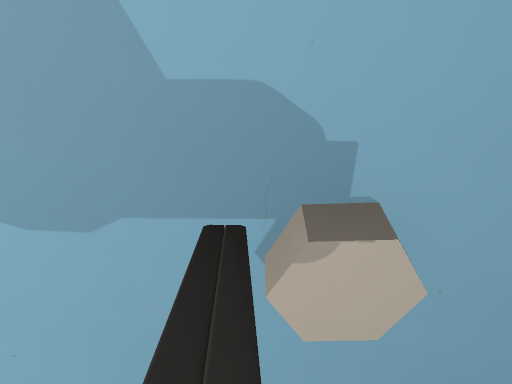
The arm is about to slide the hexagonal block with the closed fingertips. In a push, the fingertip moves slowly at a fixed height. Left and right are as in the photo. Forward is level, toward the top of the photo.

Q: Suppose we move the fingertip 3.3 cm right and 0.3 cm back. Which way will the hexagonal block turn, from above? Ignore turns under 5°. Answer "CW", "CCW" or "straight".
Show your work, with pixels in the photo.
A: The push goes from (225, 231) to (329, 239).
In the photo, it goes mostly right.
The center of mass is at (340, 273). Projected to the push's height, it's at (341, 280).
The push's line passes above the center of mass.
Pushing right, above the center of mass, turns it clockwise.
Answer: CW
